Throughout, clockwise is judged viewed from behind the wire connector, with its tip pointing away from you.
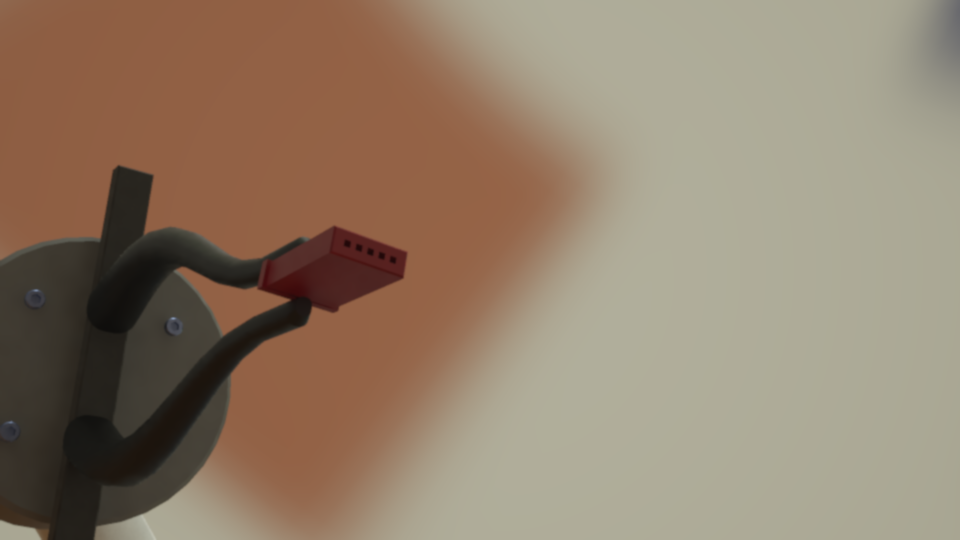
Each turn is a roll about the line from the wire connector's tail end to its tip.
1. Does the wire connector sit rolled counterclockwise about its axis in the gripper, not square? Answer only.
Yes
